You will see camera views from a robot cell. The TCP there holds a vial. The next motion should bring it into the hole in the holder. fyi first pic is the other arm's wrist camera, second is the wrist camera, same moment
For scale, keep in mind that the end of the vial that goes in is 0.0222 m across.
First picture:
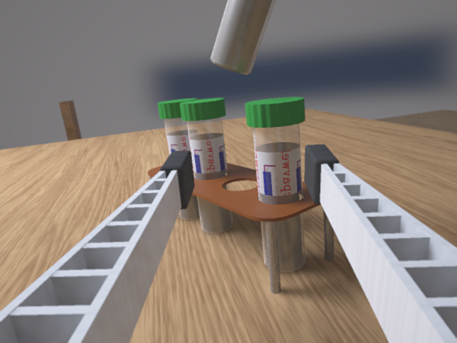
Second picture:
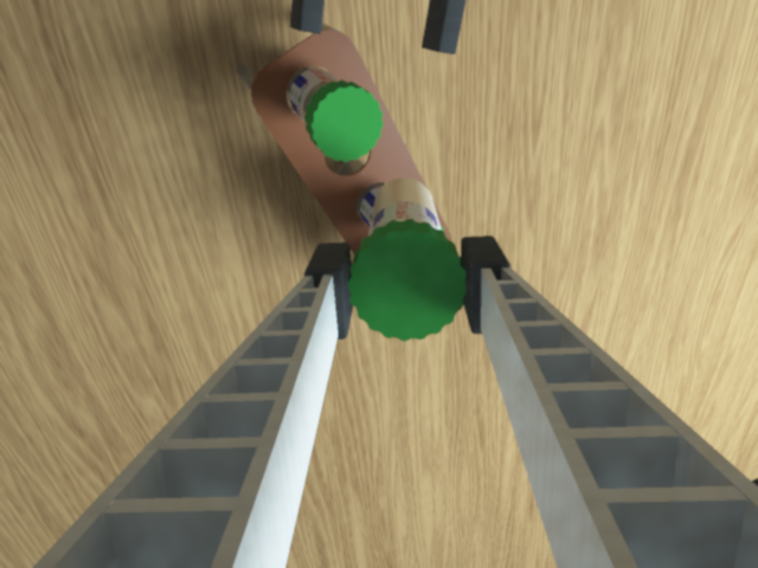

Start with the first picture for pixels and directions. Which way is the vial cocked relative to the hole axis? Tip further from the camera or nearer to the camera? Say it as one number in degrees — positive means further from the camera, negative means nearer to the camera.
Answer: +9.9

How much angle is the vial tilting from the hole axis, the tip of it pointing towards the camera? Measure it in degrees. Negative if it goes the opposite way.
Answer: -9.9

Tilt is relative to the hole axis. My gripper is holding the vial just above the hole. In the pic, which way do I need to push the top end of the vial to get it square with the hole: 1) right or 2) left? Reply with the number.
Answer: 2

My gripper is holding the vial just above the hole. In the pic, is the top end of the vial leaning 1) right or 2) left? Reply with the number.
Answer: 1

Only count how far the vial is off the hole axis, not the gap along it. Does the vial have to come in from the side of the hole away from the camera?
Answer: No

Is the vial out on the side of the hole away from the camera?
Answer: No
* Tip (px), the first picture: (230, 67)
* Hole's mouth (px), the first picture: (241, 183)
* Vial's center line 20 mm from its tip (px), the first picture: (242, 28)
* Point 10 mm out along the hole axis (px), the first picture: (239, 167)
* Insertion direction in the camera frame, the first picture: [0.10, 0.96, 0.28]
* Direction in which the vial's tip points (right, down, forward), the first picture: [-0.32, 0.85, 0.41]
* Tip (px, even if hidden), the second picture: (403, 206)
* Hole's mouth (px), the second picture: (347, 153)
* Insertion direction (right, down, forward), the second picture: [-0.36, -0.50, 0.79]
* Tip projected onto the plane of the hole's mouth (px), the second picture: (347, 151)
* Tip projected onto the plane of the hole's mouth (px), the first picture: (241, 184)
